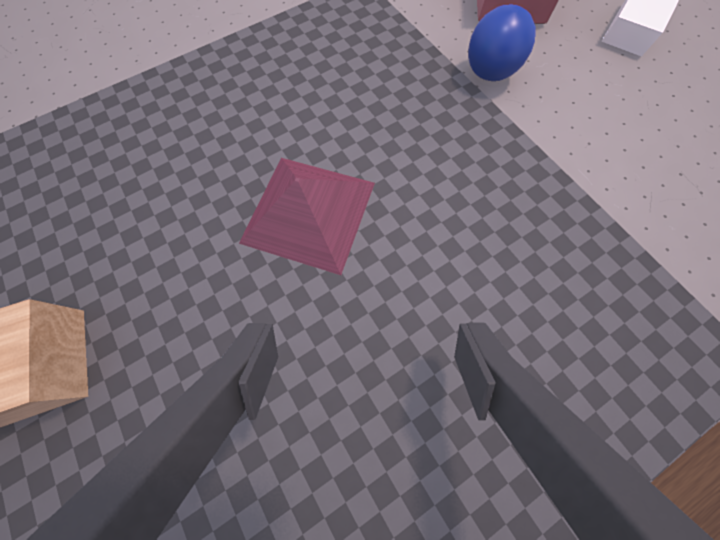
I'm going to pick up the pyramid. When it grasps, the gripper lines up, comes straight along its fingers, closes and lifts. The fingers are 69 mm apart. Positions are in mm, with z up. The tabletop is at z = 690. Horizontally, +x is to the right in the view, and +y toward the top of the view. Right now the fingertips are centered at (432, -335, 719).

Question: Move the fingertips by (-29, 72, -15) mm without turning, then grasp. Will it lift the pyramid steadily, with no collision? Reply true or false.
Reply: false
